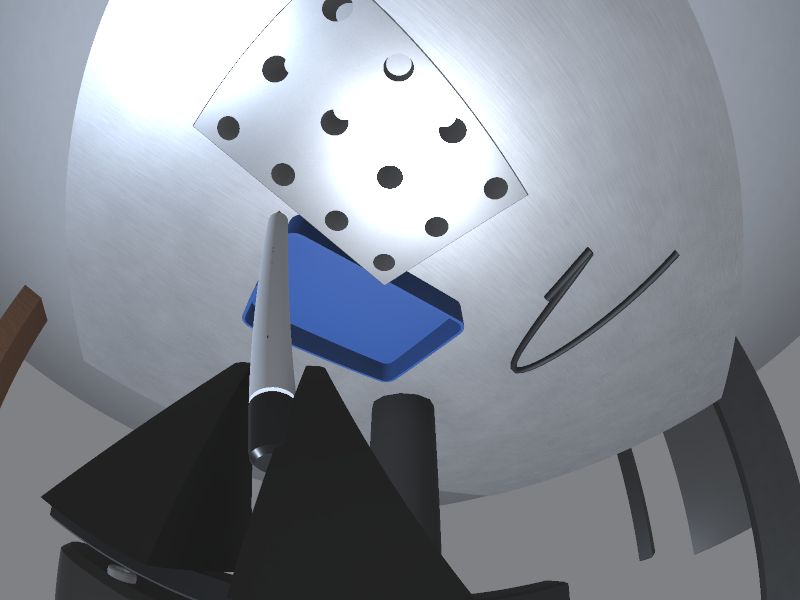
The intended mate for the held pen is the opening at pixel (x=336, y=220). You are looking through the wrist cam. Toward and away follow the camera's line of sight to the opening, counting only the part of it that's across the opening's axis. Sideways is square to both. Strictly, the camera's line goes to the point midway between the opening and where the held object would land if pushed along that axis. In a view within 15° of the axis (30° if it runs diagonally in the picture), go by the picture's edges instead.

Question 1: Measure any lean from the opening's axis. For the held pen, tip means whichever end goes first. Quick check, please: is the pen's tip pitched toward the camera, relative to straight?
No
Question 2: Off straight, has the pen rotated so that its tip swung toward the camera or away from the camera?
Away from the camera
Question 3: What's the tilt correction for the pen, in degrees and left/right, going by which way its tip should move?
10° right
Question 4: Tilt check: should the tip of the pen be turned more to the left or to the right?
right
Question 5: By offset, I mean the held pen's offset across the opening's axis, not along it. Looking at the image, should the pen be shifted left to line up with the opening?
No
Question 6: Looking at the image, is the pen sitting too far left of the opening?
Yes
